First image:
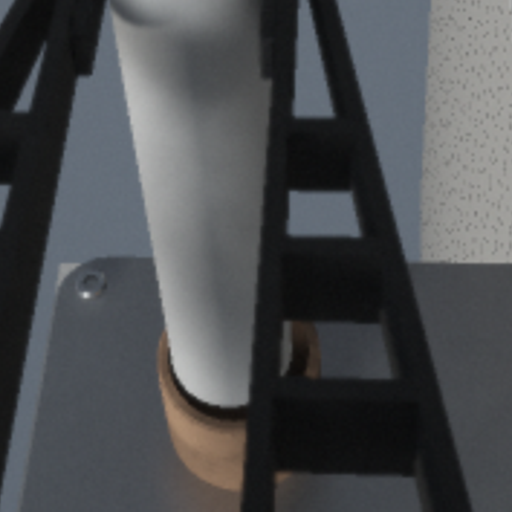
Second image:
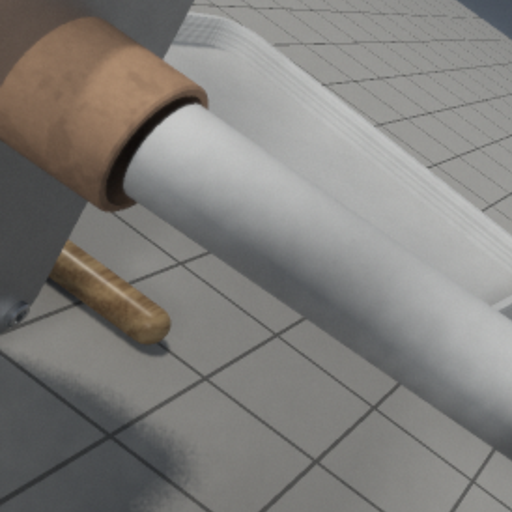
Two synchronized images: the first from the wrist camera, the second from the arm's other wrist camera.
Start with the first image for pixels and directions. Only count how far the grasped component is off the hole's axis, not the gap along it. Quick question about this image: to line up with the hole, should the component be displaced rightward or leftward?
It should be displaced rightward.
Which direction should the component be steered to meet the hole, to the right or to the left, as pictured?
It should be steered to the right.
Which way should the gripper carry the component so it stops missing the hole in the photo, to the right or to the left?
It should carry it to the right.
